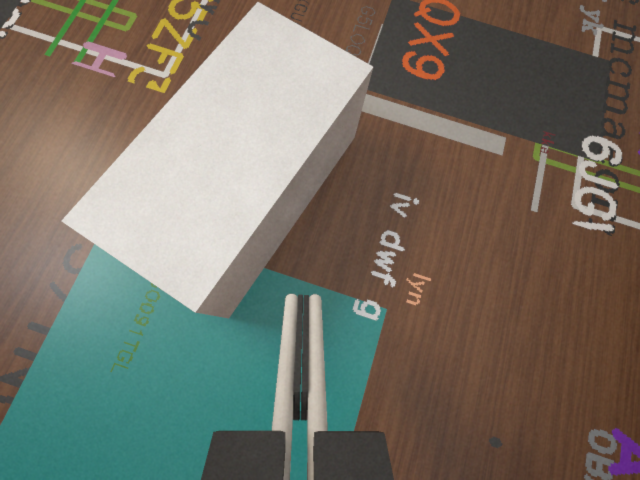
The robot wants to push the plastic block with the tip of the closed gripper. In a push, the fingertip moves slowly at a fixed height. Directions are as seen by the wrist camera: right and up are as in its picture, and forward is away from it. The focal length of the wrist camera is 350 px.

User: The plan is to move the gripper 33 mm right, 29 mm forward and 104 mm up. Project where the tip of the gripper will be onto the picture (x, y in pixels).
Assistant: [381, 57]

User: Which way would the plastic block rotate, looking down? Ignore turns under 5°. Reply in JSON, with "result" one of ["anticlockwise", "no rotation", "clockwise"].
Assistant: {"result": "no rotation"}

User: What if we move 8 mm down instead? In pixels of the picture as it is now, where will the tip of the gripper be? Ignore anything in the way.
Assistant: [303, 328]

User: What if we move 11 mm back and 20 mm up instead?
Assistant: [302, 251]

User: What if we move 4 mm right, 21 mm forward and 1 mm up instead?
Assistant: [315, 294]
